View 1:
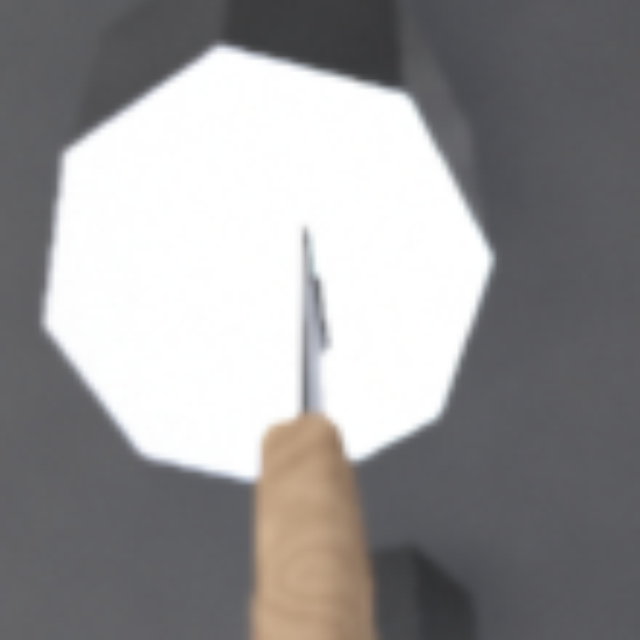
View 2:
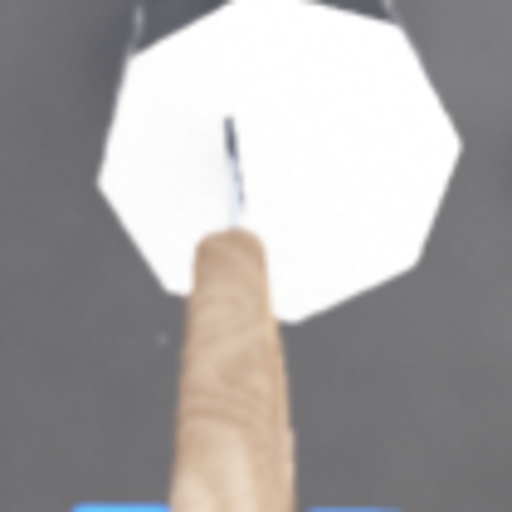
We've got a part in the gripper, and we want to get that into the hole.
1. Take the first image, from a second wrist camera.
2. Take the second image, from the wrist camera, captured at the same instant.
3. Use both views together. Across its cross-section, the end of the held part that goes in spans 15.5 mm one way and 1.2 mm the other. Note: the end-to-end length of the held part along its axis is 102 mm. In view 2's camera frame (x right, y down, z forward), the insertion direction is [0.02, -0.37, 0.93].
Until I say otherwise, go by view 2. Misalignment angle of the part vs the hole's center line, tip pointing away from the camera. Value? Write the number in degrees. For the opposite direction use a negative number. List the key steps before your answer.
If it were straight, the part would be seen about 26° from end-on
It's seen about 20° from end-on
Its back end leans 26 - 20 = 6° toward the camera, so its tip points away from the camera
So: 6
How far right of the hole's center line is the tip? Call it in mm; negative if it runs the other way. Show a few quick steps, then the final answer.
Tip at (238, 206), hole at (234, 164)
Gap along the axis ≈ 7.3 mm
Pushed straight in, it lands at (238, 184)
Its miss has a component of 2.7 px right
Scale that way ≈ 6.62 px/mm
Offset = 2.7 / 6.62 = 0.4 mm
So: 0.4
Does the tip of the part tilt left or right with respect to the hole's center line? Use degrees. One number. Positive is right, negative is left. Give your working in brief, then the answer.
Tip at (238, 206)
50 mm back along its center line: (239, 367)
If it were straight, that would be at (246, 410)
The difference has a component of 5.2 px left
At about 9.14 px/mm, that's 5.2 / 9.14 = 0.6 mm
Its back end leans asin(0.6 / 50) = 1° that way, so its tip points right
So: 1
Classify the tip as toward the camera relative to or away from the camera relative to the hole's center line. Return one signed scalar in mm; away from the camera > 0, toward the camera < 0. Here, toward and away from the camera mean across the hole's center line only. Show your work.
View 2: tip at (238, 206), hole at (234, 164)
View 1: tip at (311, 291), hole at (316, 289)
Let g be the gap along the axis, d the offset away from view 2's camera, and s the offset to the right in view 2
s ≈ 0.4 mm
In view 2 it looks 6.0 mm out along the axis: 0.42 g + 0.91 d = 6.0
In view 1 it looks 0.2 mm out along the axis: 0.43 g - 0.9 d + 0.07 s = 0.2
Solving: g = 7.2 mm, d = 3.3 mm
So: 3.3
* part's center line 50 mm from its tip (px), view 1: (317, 587)
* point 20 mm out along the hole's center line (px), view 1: (316, 373)
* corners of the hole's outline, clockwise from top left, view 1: (297, 222), (315, 219), (335, 352), (317, 354)
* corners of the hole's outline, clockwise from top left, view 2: (221, 114), (235, 113), (247, 213), (233, 215)
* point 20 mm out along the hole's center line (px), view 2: (236, 226)
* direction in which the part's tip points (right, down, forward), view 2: [0.04, -0.27, 0.96]
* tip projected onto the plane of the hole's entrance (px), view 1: (311, 262)
